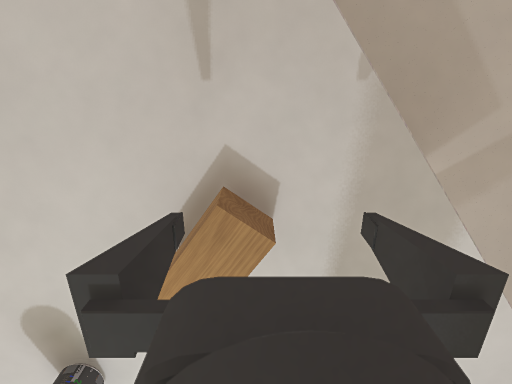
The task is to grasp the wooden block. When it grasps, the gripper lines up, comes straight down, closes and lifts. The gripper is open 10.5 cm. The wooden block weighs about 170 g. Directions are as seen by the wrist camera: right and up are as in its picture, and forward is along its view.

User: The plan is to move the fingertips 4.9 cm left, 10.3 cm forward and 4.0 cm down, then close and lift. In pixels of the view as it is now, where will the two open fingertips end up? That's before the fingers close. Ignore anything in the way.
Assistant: (161, 252) and (269, 252)

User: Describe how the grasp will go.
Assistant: It's held firmly, and lifts cleanly.

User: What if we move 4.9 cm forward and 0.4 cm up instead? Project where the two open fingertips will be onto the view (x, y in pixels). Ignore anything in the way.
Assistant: (200, 210) and (337, 210)

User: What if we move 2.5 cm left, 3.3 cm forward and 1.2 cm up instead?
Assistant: (161, 200) and (308, 200)
